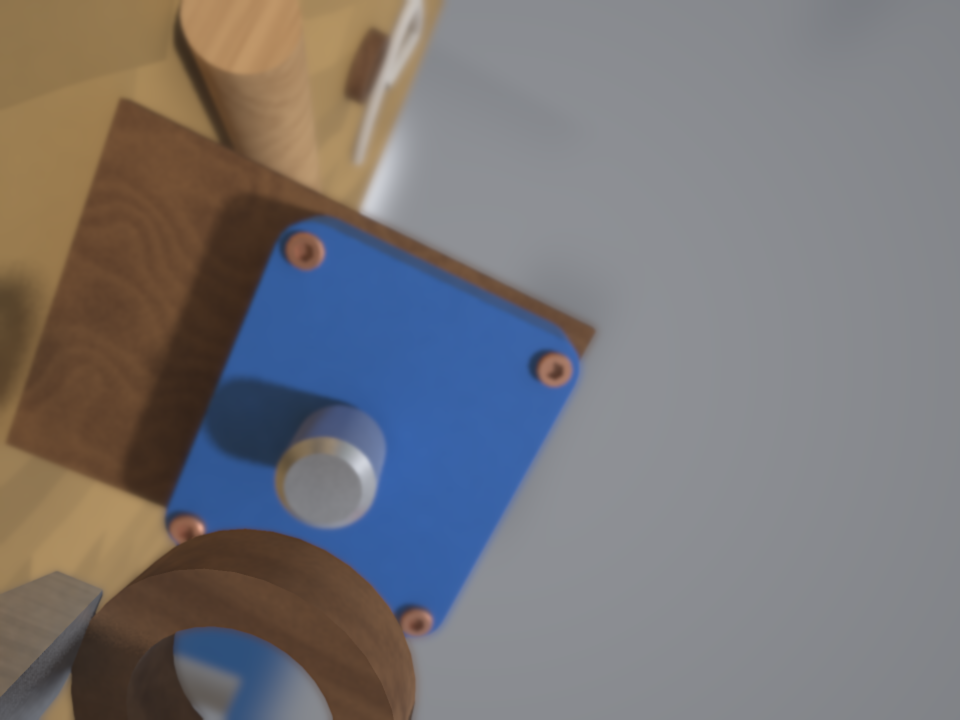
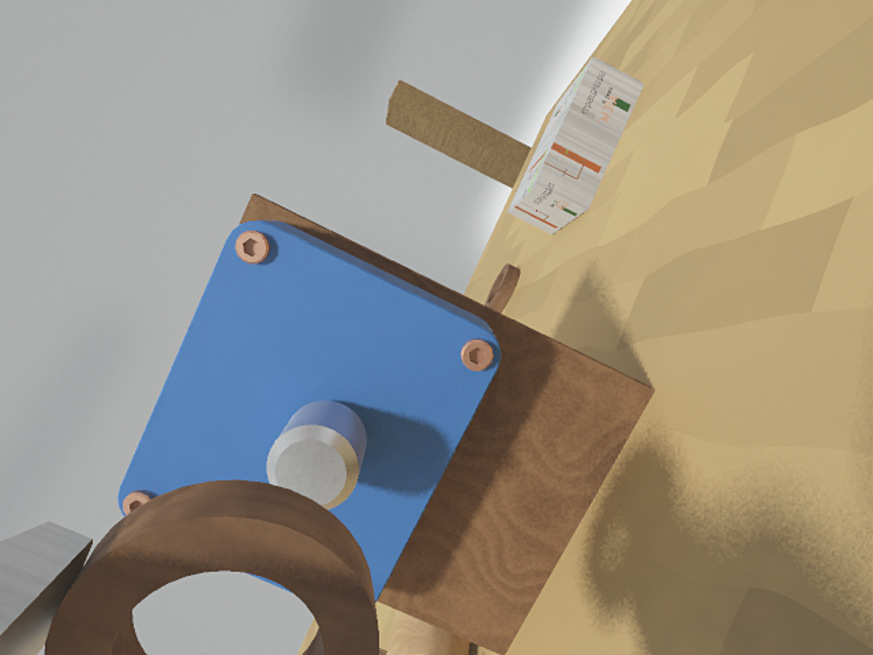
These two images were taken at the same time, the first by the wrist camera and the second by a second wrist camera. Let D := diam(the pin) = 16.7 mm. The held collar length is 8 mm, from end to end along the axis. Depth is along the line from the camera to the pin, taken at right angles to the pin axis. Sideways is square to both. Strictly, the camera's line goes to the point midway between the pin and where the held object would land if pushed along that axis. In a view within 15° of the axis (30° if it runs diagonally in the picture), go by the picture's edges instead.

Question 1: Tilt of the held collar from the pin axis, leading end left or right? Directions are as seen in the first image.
right
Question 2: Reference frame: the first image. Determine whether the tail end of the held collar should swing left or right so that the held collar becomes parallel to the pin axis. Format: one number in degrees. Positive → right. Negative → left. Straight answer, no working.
+10
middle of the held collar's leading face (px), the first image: [266, 668]
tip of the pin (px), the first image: [323, 489]
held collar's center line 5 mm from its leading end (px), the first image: [244, 702]
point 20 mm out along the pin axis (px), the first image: [294, 557]
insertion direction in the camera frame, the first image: [-0.02, -0.28, 0.96]
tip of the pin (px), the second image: [310, 473]
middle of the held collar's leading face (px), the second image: [230, 610]
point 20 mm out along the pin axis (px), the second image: [285, 528]
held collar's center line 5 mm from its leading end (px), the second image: [224, 641]
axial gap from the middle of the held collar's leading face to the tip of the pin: 4.01 cm
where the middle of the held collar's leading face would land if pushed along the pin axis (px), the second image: [300, 469]
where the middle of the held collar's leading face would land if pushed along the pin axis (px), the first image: [334, 493]
